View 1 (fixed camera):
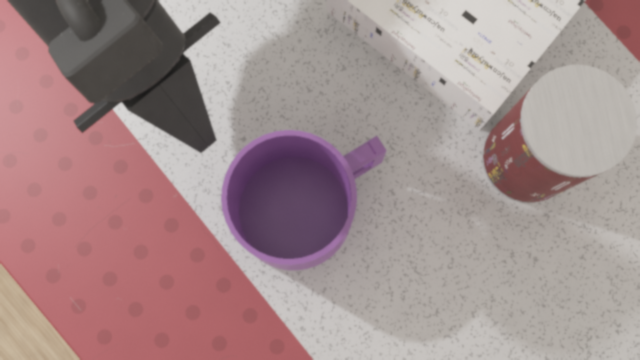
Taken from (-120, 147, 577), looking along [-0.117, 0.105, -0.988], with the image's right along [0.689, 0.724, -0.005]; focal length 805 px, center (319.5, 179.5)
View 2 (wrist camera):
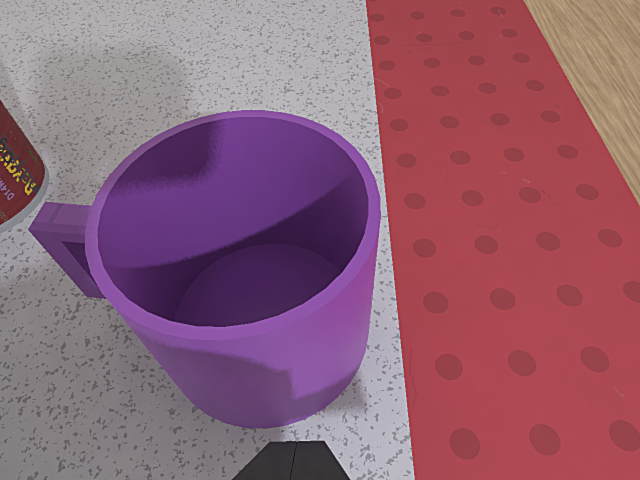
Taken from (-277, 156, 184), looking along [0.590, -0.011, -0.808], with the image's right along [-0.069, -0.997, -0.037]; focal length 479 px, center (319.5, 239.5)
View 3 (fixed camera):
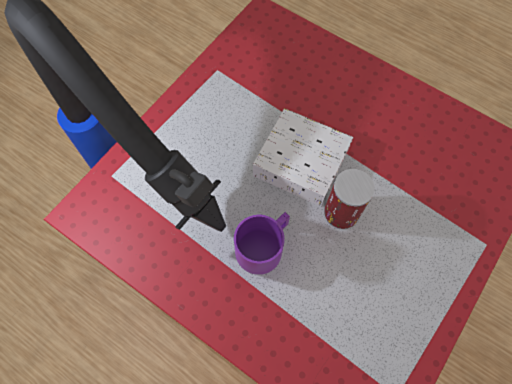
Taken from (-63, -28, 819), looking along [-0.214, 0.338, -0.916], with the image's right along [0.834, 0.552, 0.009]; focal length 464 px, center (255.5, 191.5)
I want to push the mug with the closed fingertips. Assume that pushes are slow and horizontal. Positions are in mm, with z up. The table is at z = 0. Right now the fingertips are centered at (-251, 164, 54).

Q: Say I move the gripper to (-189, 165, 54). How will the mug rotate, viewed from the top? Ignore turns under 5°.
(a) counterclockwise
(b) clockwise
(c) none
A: a

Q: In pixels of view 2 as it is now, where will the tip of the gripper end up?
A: (286, 258)

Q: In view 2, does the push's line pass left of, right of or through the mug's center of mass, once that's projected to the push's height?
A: Right of it
